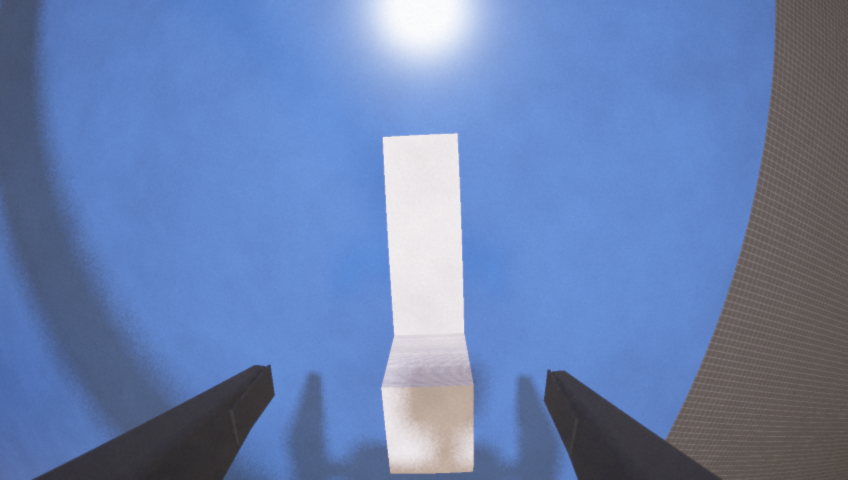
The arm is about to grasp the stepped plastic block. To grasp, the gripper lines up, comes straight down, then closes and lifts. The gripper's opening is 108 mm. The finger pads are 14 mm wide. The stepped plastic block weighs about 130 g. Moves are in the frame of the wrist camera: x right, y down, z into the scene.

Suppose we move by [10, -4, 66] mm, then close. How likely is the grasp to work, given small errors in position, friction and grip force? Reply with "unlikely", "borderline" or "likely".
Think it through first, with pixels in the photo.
Open fingertips: [331, 335] and [530, 337]
Their height above the table: 4 mm
Way in: clear.
The fingers overlap it by 63 mm from their tips.
Width at the pads: 36 mm
Once gripped, the pads press on it head-on.
Weight: about 130 g
Center of mass: [429, 353], 1 mm horizontally from the middle of where it's gripped
The pads can hold that.
Answer: likely

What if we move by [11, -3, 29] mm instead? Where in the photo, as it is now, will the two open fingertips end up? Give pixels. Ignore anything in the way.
[316, 355] and [552, 356]

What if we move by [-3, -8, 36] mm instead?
[292, 340] and [519, 343]

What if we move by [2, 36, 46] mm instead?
[311, 416] and [520, 420]

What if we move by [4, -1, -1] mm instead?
[281, 379] and [555, 383]
